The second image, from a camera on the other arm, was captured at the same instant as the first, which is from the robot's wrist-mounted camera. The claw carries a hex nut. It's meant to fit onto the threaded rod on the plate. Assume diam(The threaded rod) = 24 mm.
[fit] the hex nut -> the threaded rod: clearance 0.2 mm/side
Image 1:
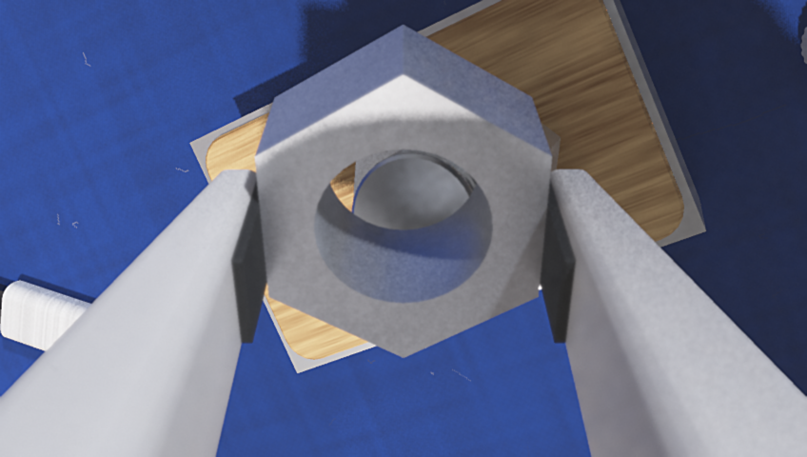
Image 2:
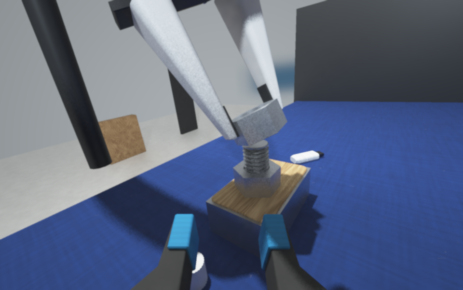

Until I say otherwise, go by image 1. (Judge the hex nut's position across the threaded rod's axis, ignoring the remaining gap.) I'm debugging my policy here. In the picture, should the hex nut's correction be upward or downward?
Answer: Downward
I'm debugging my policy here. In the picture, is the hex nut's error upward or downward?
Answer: Upward
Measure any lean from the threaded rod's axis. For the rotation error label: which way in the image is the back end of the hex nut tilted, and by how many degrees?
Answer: Right, 16°
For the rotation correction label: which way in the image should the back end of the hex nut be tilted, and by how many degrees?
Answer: Left, 16°
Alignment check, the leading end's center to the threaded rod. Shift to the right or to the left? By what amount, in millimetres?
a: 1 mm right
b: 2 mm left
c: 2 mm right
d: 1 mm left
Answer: b
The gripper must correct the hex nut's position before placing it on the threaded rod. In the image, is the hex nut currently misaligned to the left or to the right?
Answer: To the right
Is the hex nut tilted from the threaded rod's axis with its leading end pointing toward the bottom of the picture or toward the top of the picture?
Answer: up
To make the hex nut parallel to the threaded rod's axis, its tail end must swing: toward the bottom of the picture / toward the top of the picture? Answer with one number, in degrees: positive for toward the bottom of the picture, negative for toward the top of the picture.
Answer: -17
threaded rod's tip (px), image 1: x=413, y=220
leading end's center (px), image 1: x=403, y=163
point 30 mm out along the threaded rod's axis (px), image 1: x=355, y=267
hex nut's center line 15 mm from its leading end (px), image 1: x=403, y=210
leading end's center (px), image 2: x=261, y=134
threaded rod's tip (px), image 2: x=255, y=143
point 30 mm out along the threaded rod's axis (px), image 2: x=253, y=109
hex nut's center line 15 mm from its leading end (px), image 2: x=253, y=117
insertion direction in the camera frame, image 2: [0.10, 0.93, 0.36]
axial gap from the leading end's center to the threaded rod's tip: 12 mm
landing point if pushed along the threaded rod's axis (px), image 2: x=262, y=147
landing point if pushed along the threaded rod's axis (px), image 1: x=422, y=152
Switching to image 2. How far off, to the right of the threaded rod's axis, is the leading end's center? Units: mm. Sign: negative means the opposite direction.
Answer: 6
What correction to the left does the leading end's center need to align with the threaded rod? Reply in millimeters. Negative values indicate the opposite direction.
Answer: 6
